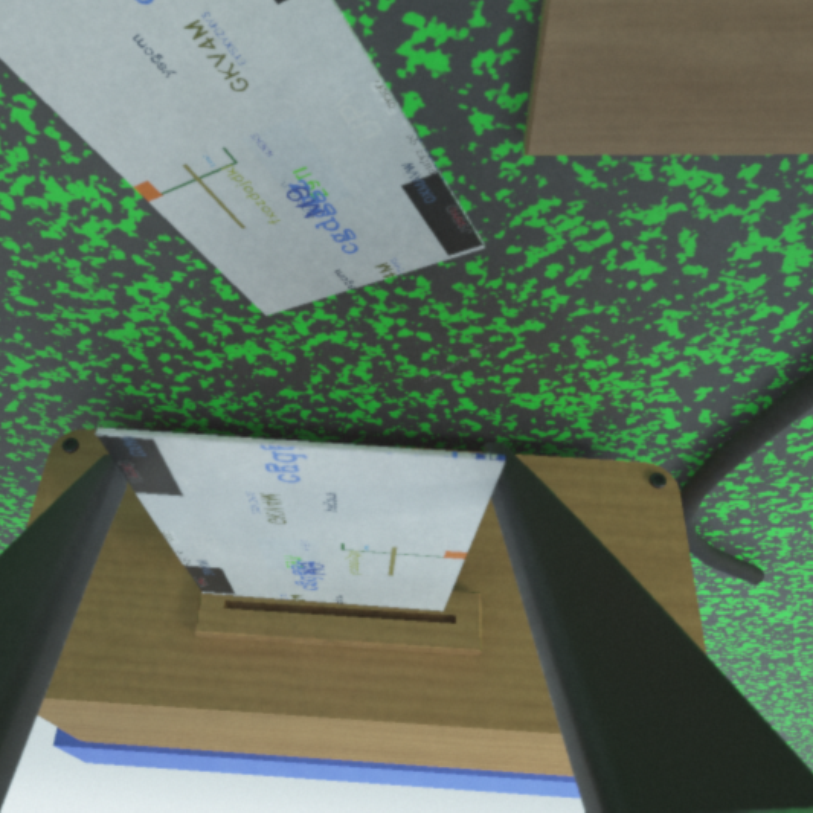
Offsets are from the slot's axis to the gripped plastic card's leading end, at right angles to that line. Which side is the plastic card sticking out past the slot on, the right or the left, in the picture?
left
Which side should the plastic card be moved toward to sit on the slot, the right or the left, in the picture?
right
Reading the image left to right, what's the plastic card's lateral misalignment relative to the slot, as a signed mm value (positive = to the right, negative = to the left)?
-3.7 mm
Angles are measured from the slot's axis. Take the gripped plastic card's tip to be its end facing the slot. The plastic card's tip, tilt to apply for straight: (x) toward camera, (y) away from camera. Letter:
x
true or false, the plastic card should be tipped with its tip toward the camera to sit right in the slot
true
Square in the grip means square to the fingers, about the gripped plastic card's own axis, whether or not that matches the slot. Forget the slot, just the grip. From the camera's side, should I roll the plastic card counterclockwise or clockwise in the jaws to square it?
counterclockwise
